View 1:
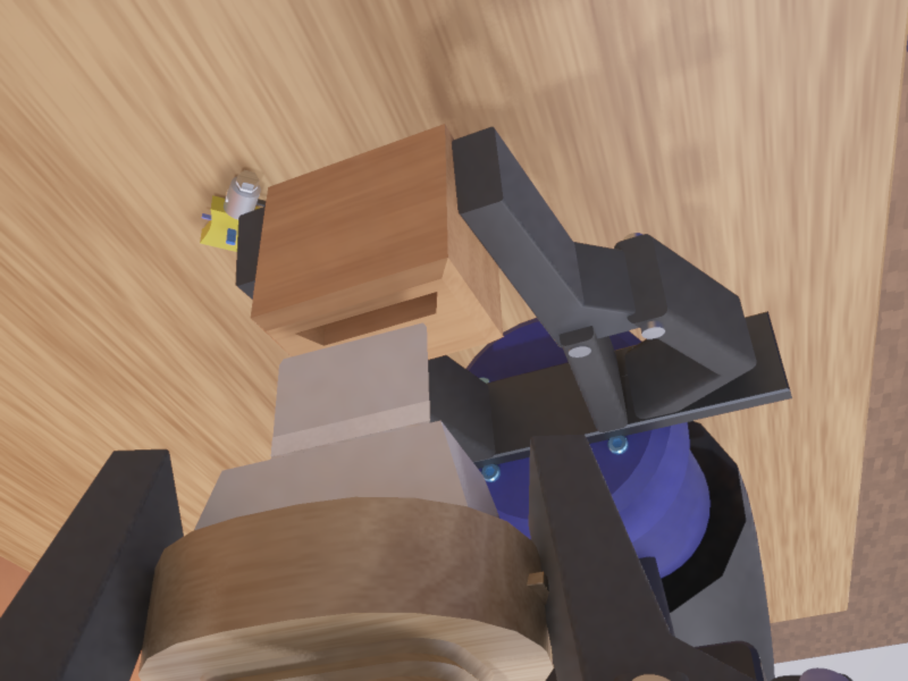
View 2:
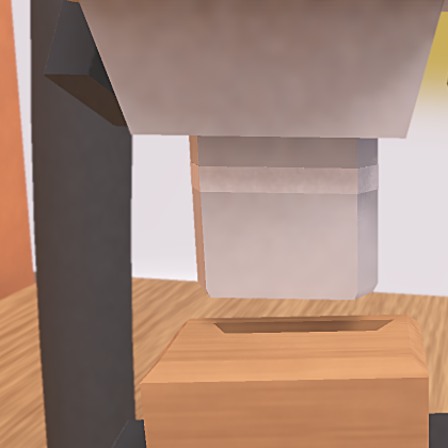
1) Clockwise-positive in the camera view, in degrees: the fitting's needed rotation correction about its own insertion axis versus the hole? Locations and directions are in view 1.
-3°
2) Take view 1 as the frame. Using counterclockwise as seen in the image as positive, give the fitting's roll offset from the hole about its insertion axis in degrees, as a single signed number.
-3
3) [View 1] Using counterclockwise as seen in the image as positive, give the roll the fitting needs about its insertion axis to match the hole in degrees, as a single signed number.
3
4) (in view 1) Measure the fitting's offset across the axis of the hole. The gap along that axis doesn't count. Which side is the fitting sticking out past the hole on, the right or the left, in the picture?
left
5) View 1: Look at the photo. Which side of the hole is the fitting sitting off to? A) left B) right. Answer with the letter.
A
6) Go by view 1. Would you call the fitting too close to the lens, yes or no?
No
